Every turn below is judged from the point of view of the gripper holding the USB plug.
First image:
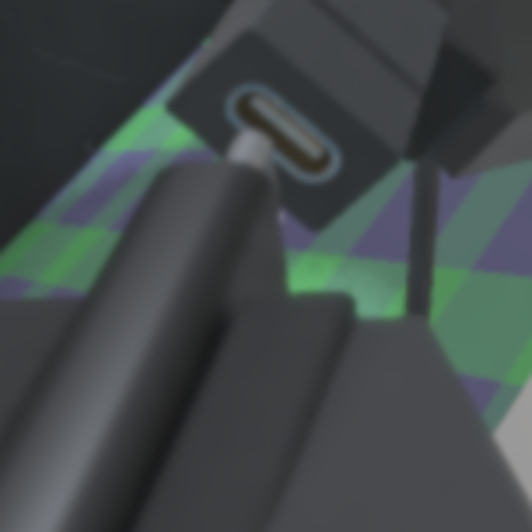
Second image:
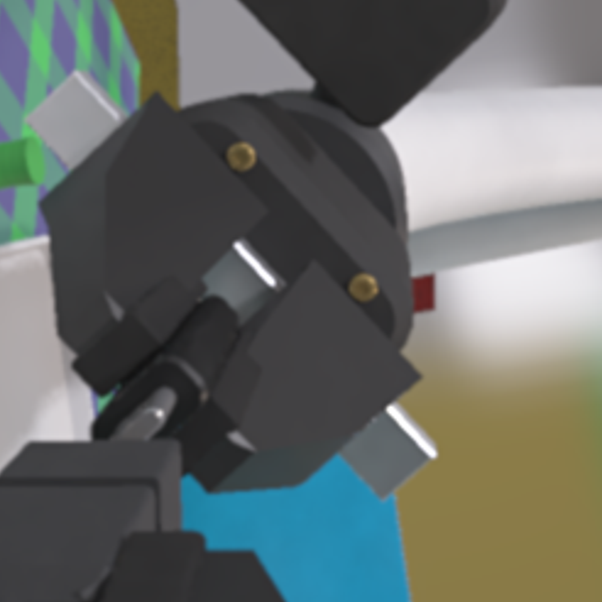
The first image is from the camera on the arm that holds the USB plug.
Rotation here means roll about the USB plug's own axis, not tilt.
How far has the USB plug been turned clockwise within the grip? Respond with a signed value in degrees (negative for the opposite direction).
0
